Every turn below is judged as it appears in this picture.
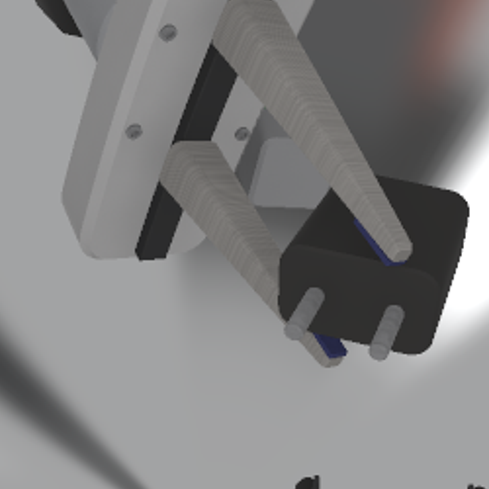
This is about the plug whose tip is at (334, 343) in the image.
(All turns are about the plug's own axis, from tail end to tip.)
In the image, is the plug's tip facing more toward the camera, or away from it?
Toward
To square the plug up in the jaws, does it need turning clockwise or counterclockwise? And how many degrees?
Clockwise, 21°
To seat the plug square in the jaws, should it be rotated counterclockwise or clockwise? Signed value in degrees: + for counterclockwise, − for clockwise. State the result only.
-21
